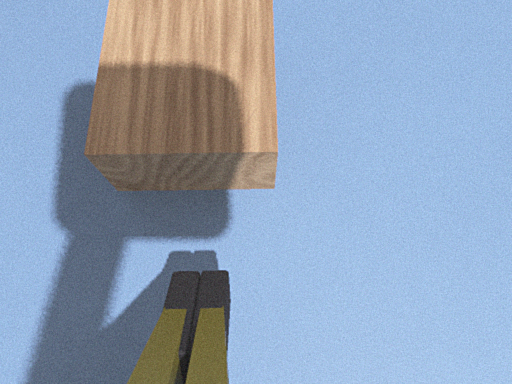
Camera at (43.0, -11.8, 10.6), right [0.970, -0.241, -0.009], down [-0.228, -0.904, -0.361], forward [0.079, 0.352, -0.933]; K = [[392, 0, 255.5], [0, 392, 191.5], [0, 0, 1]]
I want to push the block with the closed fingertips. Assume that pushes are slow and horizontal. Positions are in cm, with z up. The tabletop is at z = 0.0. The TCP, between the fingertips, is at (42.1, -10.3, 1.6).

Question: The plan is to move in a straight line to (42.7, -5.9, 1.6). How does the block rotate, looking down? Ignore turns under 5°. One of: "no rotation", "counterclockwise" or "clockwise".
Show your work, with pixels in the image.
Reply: The push goes from (202, 286) to (194, 116).
In the image, it goes mostly up.
The center of mass is at (193, 96). Projected to the push's height, it's at (191, 88).
The push's line passes through the center of mass.
Pushing up, through the center of mass, slides it with almost no turn.
Answer: no rotation
